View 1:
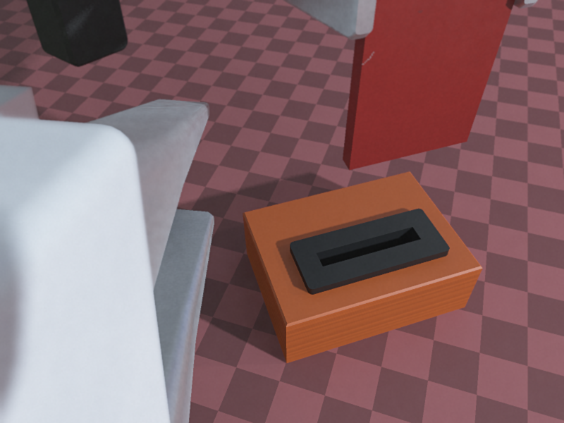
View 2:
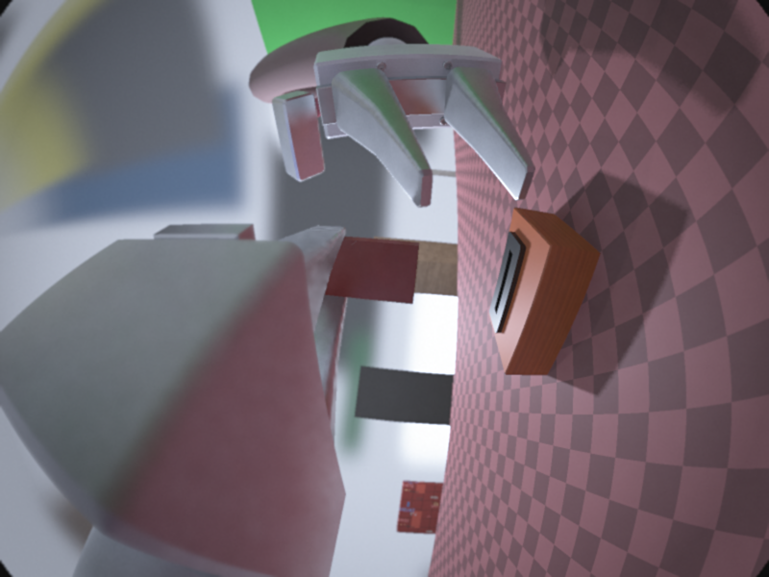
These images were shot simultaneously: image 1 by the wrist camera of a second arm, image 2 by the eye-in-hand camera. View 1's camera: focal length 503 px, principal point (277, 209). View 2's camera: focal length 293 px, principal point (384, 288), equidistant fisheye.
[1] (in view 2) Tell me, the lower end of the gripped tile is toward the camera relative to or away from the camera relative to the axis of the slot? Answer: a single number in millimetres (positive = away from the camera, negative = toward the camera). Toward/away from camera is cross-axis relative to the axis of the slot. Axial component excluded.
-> 5.2
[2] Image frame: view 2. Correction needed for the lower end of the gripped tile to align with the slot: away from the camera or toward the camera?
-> Toward
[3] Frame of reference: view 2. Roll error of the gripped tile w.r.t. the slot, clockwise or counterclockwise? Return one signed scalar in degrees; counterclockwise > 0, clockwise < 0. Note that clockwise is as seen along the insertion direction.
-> 0
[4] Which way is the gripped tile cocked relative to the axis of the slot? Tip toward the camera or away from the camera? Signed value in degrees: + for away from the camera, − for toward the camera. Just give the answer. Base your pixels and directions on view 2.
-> -1
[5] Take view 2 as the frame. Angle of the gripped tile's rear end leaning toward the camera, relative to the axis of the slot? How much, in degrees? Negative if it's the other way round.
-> -1
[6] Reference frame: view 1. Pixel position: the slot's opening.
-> (369, 246)
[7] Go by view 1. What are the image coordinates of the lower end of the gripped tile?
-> (405, 151)
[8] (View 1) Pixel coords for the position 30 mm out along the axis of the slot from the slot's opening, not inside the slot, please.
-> (382, 172)
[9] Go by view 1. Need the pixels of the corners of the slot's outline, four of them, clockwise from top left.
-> (316, 253), (412, 226), (421, 239), (322, 266)
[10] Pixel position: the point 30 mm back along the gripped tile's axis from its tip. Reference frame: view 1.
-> (432, 33)
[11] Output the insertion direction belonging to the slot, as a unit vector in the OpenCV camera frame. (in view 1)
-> [0.02, 0.69, 0.73]
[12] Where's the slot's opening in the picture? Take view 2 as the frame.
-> (503, 283)
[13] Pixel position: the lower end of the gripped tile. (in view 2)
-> (416, 274)
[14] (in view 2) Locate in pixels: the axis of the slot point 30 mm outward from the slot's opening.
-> (439, 277)
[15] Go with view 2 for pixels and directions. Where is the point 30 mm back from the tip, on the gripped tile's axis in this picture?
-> (352, 268)
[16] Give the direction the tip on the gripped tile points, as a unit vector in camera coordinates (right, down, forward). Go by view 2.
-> [0.99, 0.10, -0.09]
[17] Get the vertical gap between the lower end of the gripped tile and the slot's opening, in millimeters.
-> 40.3 mm
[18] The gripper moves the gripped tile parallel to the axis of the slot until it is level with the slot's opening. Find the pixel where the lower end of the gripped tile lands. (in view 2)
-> (499, 282)
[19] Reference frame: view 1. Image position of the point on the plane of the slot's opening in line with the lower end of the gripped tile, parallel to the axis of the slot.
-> (383, 255)
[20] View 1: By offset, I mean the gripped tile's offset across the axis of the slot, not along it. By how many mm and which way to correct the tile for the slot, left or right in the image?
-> 4.5 mm left
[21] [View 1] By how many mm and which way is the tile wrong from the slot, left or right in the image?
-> 4.5 mm right
